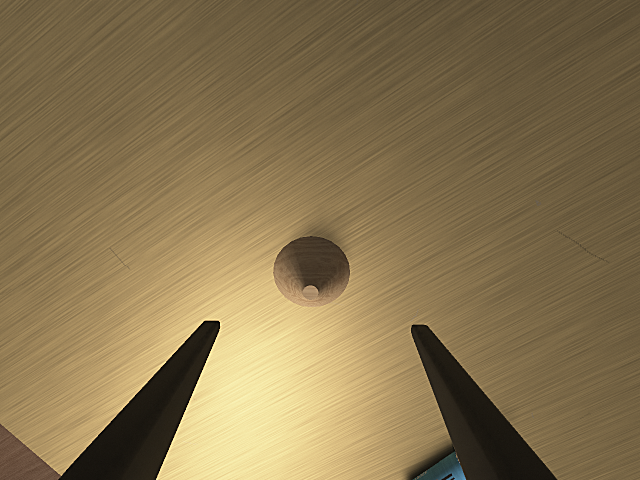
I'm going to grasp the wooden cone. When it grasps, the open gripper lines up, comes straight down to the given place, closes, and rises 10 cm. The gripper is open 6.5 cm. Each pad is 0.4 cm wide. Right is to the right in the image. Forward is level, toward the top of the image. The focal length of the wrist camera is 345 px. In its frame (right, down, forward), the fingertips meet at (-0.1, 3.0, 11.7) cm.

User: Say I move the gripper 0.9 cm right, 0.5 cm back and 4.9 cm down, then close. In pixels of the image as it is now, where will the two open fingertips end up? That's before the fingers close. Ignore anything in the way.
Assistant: (269, 279) and (403, 281)

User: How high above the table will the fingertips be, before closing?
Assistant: 2.5 cm

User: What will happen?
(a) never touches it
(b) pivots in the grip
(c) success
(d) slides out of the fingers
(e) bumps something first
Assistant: a

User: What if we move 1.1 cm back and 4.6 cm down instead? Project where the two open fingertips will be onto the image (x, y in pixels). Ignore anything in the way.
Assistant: (248, 292) and (385, 295)

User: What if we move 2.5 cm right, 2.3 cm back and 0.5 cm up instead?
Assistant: (293, 390) and (480, 393)

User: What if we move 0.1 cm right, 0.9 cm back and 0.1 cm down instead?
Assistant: (225, 344) and (410, 348)

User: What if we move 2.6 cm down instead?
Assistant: (237, 290) and (395, 293)

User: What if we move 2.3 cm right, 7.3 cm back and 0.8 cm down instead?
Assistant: (293, 466) and (445, 469)

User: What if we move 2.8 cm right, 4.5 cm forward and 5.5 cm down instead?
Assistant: (307, 172) and (450, 176)

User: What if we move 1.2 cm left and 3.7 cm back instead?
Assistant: (197, 411) and (372, 414)

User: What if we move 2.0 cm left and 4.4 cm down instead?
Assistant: (202, 273) and (343, 276)
